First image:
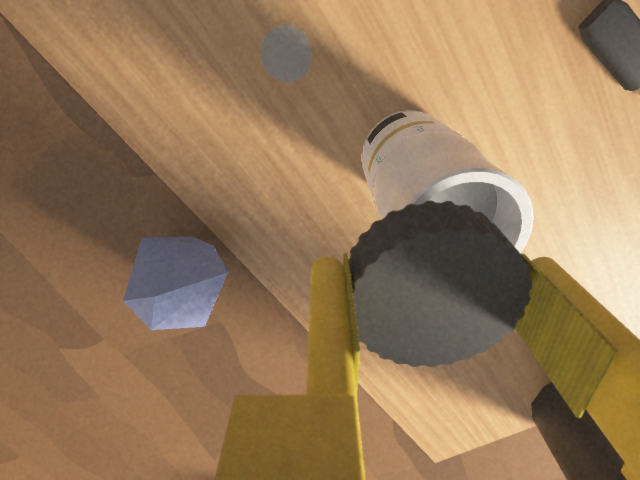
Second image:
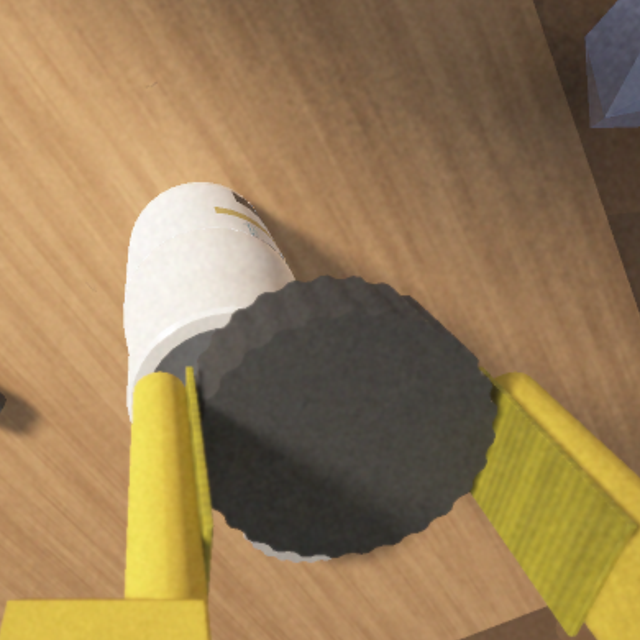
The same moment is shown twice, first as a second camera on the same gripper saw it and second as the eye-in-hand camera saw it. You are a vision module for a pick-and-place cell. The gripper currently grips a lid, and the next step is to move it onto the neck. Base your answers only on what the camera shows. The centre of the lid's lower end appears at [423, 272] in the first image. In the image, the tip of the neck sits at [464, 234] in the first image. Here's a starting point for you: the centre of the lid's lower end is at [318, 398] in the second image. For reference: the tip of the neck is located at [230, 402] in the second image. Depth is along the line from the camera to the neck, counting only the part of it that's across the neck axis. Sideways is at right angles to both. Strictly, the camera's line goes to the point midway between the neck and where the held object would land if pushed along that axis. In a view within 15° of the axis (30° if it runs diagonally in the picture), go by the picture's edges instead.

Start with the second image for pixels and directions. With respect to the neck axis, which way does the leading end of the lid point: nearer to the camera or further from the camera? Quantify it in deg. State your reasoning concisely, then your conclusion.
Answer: If it were straight, the lid would be seen about 37° from end-on
It's seen about 35° from end-on
Its back end leans 37 - 35 = 2° nearer to the camera, so its leading end points further from the camera
Answer: 2° further

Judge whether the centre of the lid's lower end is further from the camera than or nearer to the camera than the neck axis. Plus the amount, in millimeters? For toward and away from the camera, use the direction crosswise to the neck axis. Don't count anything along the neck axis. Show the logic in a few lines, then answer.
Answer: The second image: leading end at [318, 398], neck at [230, 402]
The first image: leading end at [423, 272], neck at [464, 234]
Let g be the gap along the axis, d the offset away from the second image's camera, and s the offset to the right in the second image
s ≈ 15.8 mm
In the second image it looks 2.5 mm out along the axis: 0.58 g + 0.81 d - 0.09 s = 2.5
In the first image it looks 2.7 mm out along the axis: 0.57 g - 0.77 d - 0.28 s = 2.7
Solving: g = 9.7 mm, d = -2.1 mm
Answer: 2.1 mm nearer
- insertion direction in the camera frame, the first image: [0.00, -0.48, 0.88]
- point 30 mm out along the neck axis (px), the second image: [254, 511]
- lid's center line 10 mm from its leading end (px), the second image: [334, 430]
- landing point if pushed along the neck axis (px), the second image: [305, 370]
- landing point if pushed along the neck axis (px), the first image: [415, 255]
